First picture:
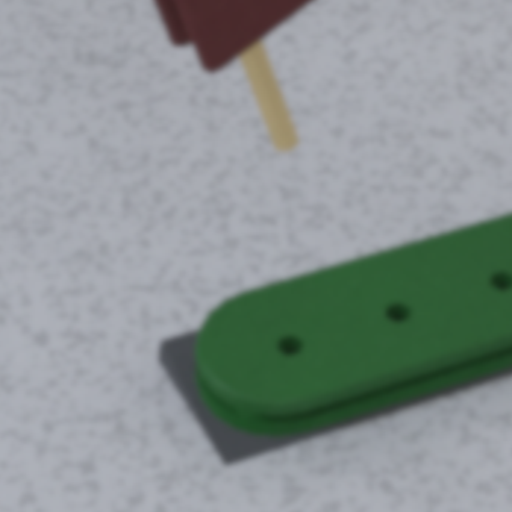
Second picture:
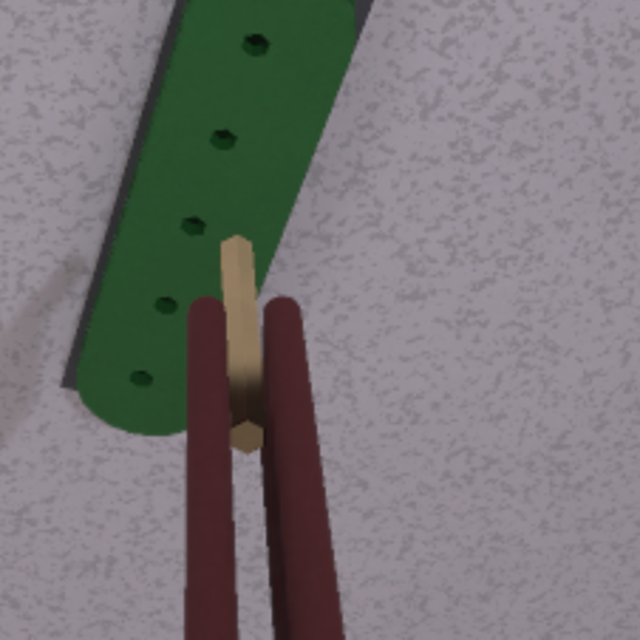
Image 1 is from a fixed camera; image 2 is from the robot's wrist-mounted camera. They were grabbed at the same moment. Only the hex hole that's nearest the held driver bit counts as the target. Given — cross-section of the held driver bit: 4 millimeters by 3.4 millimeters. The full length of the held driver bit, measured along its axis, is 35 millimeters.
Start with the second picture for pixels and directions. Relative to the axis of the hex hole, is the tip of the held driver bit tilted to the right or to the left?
Left
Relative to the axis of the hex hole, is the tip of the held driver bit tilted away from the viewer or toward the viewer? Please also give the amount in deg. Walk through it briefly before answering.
Tip at [236, 249]
30 mm back along its center line: [245, 405]
If it were straight, that would be at [214, 470]
The difference has a component of 57.8 px toward the viewer
At about 7.16 px/mm, that's 57.8 / 7.16 = 8.1 mm
Its back end leans asin(8.1 / 30) = 16° that way, so its tip points away from the viewer
=> Away, 16 deg
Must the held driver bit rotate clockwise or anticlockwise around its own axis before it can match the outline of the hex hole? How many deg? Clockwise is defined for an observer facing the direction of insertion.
Hard to tell from this view: somewhere between 25 deg clockwise and 3 deg anticlockwise. I'd look again from closer, or from another side.
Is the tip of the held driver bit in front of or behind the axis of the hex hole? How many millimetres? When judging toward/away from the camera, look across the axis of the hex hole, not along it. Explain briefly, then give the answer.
The second picture: tip at [236, 249], hex hole at [255, 45]
The first picture: tip at [286, 142], hex hole at [290, 345]
Let g be the gap along the axis, d the offset away from the second picture's camera, and s the offset to the right in the second picture
s ≈ 0.2 mm
In the second picture it looks 23.0 mm out along the axis: 0.58 g + 0.81 d = 23.0
In the first picture it looks -1.4 mm across the axis (right is positive): 0.82 d - 0.57 s = -1.4
Solving: g = 41.8 mm, d = -1.6 mm
=> In front, 1.6 mm
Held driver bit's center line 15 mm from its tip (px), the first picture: [259, 71]
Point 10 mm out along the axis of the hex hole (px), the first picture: [291, 298]
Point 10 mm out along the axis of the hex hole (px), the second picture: [251, 89]
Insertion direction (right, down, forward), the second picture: [0.09, -0.53, 0.84]
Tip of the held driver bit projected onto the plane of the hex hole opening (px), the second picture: [257, 35]
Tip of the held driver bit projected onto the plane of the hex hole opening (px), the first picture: [280, 349]
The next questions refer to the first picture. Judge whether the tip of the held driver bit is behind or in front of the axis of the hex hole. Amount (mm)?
In front, 0.8 mm
